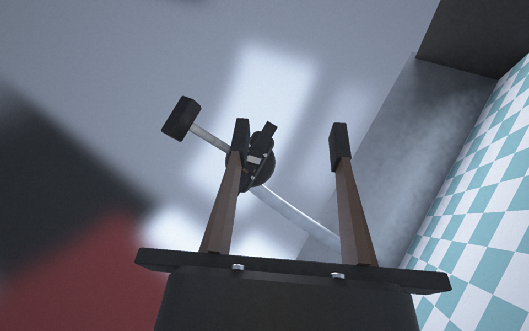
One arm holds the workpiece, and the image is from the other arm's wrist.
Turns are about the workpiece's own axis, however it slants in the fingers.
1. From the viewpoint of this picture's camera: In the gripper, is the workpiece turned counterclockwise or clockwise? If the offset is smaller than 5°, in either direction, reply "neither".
Counterclockwise
